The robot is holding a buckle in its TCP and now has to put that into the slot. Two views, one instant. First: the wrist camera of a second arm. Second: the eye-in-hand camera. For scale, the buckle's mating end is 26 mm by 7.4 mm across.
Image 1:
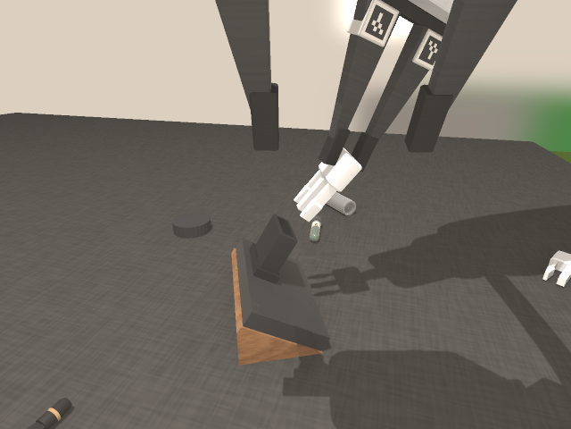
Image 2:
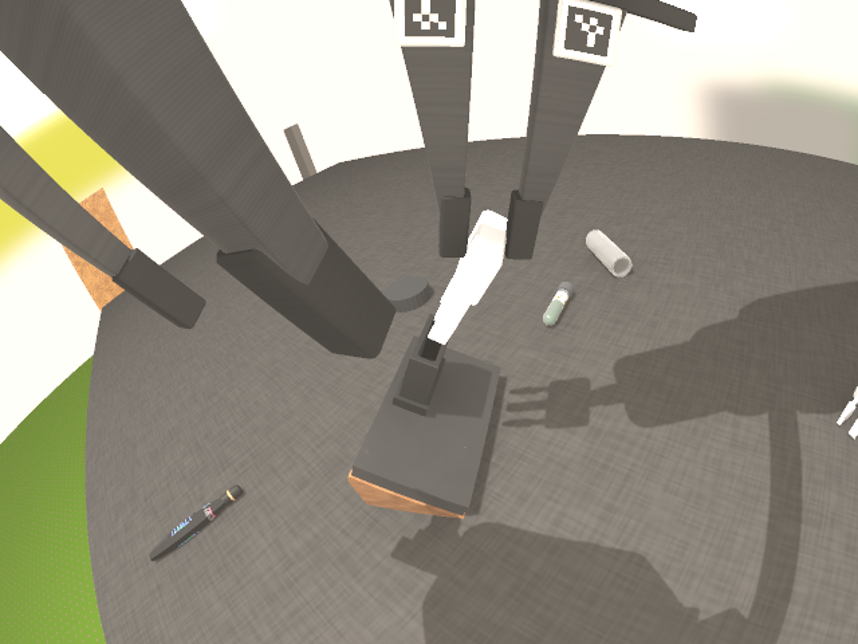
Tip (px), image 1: (301, 210)
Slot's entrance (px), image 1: (285, 226)
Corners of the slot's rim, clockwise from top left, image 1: (277, 216), (286, 220), (294, 237), (283, 233)
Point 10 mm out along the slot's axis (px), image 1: (292, 214)
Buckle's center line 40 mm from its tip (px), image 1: (342, 162)
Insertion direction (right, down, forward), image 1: [-0.50, 0.83, 0.27]
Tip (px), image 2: (443, 320)
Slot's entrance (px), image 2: (434, 338)
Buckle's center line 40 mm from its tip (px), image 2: (484, 248)
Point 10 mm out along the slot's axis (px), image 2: (439, 322)
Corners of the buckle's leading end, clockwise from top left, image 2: (441, 298), (457, 305), (445, 345), (427, 337)
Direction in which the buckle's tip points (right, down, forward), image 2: [-0.32, 0.59, 0.74]
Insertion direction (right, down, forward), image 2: [-0.22, 0.70, 0.68]
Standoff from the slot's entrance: 16.4 mm
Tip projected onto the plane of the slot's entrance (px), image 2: (433, 347)
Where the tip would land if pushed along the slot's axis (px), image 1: (288, 230)
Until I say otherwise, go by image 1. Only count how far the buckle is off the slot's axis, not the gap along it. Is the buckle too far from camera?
No
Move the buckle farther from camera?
Yes
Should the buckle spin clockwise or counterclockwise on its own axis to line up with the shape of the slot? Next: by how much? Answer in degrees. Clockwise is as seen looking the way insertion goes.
Clockwise, 2.9 degrees
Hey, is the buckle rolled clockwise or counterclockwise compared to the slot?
Counterclockwise
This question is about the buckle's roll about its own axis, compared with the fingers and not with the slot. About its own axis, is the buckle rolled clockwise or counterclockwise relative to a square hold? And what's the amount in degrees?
Clockwise, 15.0 degrees
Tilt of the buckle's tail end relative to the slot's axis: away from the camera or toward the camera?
Toward
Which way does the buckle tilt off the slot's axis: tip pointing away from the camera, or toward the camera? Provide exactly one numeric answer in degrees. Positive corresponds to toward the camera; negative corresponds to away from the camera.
-1.8
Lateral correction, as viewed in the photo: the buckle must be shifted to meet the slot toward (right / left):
Left
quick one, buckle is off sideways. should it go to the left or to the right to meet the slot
to the left
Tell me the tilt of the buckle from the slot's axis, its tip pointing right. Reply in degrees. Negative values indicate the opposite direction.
-9.5
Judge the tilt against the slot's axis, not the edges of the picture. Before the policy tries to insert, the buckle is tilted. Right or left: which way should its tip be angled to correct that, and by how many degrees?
Right, 9.5 degrees
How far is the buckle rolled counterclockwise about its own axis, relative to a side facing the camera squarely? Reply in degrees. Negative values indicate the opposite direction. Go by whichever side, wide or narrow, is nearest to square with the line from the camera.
28.0
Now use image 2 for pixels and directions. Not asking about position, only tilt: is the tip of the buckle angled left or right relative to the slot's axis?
Left
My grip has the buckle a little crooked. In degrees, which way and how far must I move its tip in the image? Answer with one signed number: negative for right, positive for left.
-7.8°
